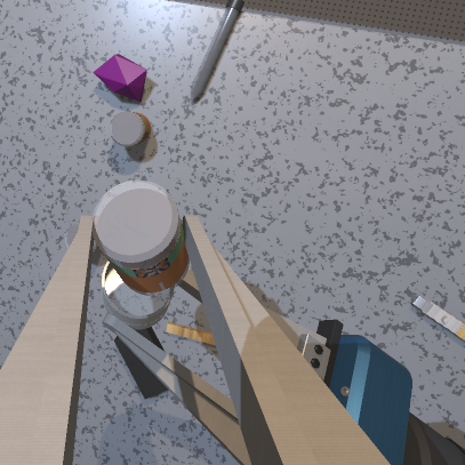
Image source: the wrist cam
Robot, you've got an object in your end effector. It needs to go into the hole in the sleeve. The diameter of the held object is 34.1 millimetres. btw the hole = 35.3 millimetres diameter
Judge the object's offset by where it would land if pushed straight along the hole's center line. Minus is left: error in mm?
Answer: 5.7 mm
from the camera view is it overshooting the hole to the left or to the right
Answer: to the right
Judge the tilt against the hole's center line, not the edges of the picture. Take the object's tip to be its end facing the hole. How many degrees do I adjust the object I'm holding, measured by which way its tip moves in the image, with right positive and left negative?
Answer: -13°
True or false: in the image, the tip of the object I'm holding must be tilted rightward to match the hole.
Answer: False
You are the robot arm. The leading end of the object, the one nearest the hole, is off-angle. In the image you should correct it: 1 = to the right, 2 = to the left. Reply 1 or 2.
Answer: 2
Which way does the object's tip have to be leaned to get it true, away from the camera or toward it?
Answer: Toward
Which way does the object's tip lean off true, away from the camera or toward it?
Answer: Away
